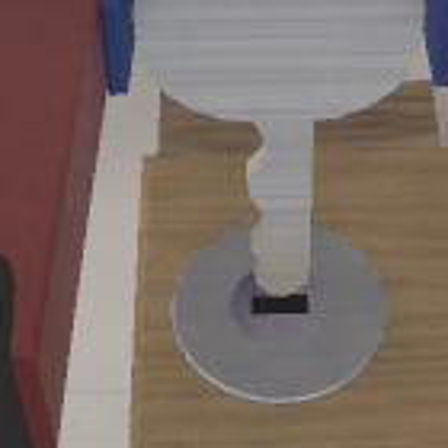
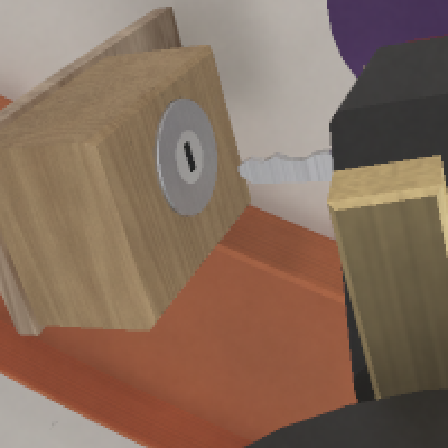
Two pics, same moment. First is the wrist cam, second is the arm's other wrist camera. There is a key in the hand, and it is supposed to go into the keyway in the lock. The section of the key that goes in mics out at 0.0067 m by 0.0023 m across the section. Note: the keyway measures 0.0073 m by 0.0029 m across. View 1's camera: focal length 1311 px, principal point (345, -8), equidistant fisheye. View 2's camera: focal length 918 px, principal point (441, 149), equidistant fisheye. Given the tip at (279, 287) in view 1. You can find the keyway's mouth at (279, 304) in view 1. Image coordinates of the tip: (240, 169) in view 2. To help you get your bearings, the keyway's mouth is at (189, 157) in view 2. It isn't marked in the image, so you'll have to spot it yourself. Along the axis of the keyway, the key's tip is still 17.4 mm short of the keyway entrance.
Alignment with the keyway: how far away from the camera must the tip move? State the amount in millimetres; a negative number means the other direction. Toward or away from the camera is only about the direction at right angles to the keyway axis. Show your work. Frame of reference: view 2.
View 2: tip at (240, 169), keyway at (189, 157)
View 1: tip at (279, 287), keyway at (279, 304)
Let g be the gap along the axis, d the offset away from view 2's camera, and s the offset downward in view 2
s ≈ 3.4 mm
In view 2 it looks 11.3 mm out along the axis: 0.86 g + 0.51 d = 11.3
In view 1 it looks 2.0 mm out along the axis: 0.51 g + 0.78 d - 0.36 s = 2.0
Solving: g = 17.5 mm, d = -7.3 mm
=> 7.3
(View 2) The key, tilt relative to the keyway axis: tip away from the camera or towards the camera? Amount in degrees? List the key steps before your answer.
If it were straight, the key would be seen about 63° from end-on
It's seen about 65° from end-on
Its rear end leans 65 - 63 = 2° away from the camera, so its tip points towards the camera
=> Towards, 2 deg
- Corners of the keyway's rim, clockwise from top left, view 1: (251, 296), (307, 294), (308, 313), (251, 314)
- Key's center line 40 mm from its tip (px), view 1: (278, 47)
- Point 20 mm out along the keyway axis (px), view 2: (264, 152)
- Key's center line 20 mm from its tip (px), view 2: (324, 164)
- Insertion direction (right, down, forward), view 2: [-0.97, 0.05, 0.25]
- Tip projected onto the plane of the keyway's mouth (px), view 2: (174, 172)
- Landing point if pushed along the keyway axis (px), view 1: (282, 358)
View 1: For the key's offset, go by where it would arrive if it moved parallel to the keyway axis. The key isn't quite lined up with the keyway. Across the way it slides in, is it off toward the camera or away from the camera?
toward
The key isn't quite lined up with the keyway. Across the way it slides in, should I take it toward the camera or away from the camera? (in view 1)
away
